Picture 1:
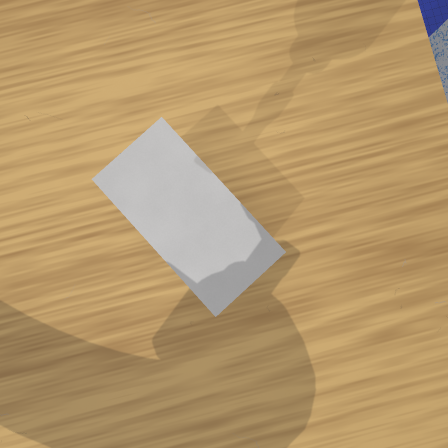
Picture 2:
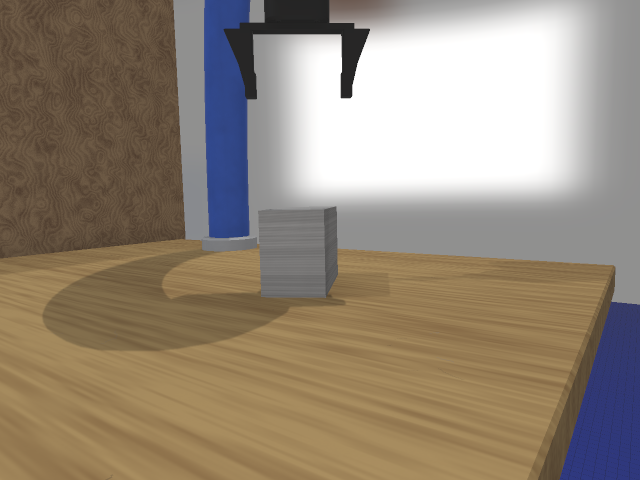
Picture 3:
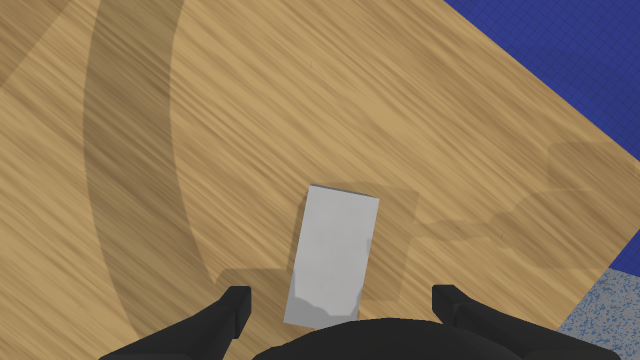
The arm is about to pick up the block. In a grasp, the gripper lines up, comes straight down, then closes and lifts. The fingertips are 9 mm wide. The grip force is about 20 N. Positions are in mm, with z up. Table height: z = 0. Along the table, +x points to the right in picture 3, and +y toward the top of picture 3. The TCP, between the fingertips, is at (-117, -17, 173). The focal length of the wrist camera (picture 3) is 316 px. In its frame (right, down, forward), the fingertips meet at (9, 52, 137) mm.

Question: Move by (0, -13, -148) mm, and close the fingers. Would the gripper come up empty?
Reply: No

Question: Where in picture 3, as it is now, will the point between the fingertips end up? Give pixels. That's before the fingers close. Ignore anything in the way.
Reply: (329, 249)

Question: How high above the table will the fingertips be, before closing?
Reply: 26 mm
